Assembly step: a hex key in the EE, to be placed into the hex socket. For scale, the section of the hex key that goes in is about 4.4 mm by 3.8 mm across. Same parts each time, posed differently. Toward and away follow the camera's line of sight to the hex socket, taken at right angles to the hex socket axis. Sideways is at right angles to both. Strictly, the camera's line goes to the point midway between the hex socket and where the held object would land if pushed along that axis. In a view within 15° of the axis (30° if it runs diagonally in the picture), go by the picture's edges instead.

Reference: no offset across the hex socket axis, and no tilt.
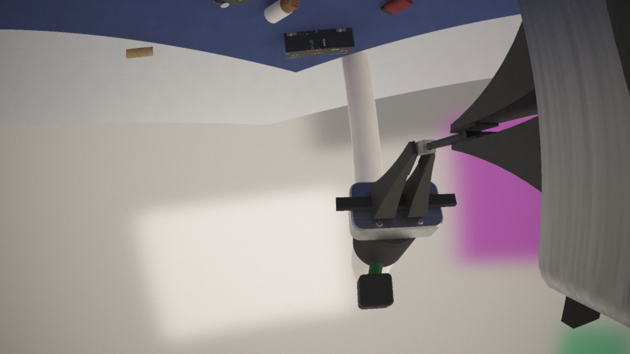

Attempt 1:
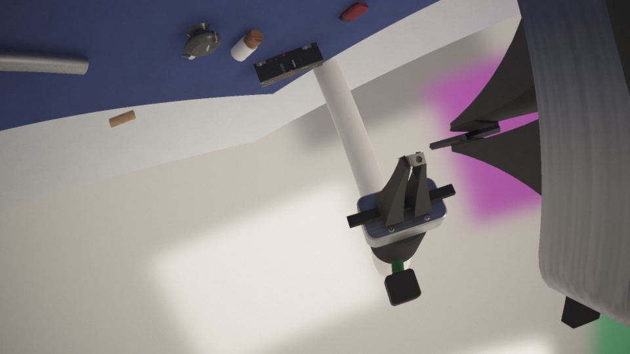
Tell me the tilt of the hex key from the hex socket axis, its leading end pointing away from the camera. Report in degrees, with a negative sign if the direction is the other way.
+0.4
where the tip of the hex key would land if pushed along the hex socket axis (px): [418, 149]
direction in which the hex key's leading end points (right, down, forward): [0.02, -0.01, 1.00]
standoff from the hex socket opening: 25.7 mm

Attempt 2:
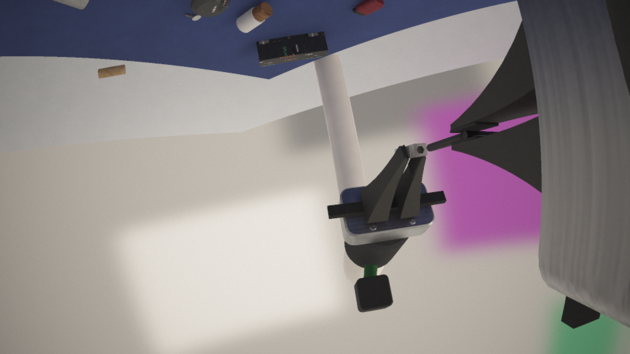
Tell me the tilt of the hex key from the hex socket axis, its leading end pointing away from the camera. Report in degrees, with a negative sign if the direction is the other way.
+1.2
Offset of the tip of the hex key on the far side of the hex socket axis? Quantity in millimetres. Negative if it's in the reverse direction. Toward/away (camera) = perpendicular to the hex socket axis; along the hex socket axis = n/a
+1.6
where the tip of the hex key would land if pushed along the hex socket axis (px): [423, 149]
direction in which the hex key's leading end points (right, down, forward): [-0.03, 0.02, 1.00]
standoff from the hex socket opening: 9.4 mm

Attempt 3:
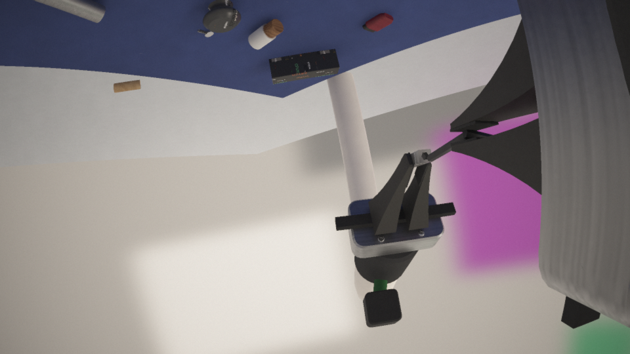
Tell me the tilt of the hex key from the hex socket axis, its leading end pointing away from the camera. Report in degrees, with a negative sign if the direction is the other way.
-3.3
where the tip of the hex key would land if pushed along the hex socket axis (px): [425, 160]
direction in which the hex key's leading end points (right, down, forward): [-0.03, 0.16, 0.99]
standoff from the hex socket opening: 7.3 mm
